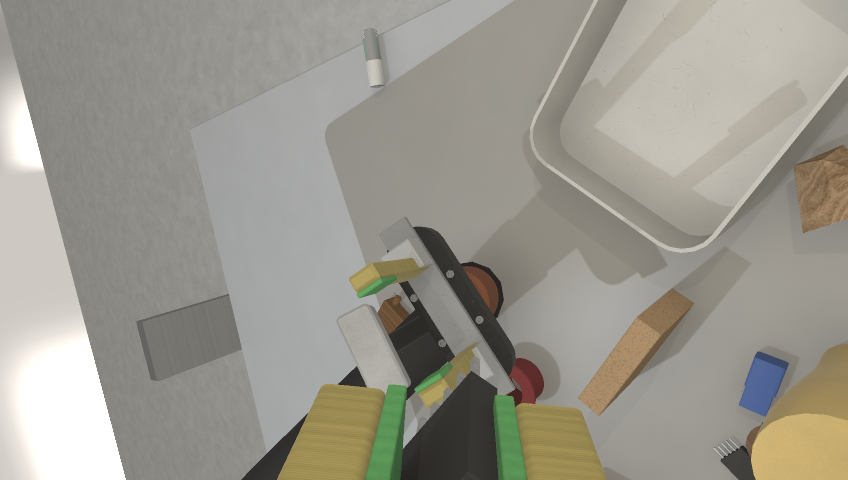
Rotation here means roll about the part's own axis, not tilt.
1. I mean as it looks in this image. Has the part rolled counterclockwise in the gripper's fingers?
No
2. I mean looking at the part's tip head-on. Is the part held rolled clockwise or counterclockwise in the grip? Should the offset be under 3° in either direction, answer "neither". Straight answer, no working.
Counterclockwise
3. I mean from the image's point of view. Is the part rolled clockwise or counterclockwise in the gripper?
Clockwise
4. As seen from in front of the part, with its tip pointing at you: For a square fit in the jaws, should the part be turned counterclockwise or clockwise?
Clockwise
